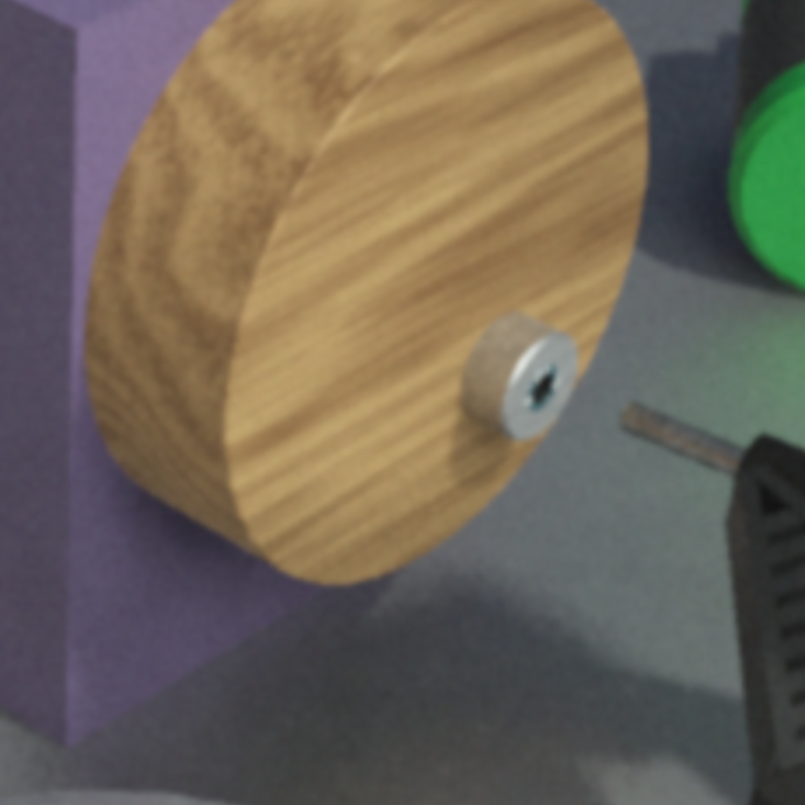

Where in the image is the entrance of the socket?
x=542, y=388

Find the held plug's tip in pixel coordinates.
x=625, y=414

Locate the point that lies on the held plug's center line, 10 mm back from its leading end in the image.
x=694, y=444

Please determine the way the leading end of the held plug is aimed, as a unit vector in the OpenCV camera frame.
[-0.78, -0.35, 0.51]

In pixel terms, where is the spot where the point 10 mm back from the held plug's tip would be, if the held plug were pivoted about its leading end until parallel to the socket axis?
x=690, y=447

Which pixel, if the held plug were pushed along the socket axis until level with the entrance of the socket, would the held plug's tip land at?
x=544, y=373

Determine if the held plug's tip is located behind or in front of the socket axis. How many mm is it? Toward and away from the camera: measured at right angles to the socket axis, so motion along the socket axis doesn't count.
1 mm in front

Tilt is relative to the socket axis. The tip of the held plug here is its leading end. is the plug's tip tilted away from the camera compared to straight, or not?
no

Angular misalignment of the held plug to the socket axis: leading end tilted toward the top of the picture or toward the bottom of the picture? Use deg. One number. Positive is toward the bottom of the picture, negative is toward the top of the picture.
4

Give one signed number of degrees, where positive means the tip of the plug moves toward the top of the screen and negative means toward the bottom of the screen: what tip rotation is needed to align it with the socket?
4
